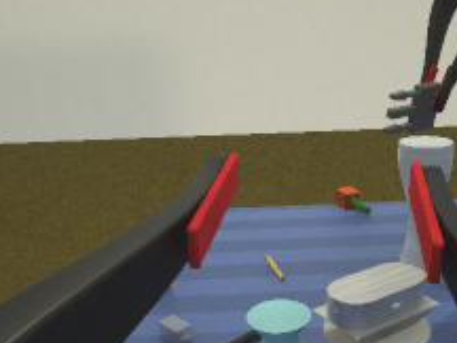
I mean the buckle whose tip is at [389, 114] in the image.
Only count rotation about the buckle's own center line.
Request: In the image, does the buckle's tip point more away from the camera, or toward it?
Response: toward

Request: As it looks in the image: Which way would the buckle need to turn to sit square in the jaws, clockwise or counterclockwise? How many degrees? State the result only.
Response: counterclockwise, 14.3 degrees
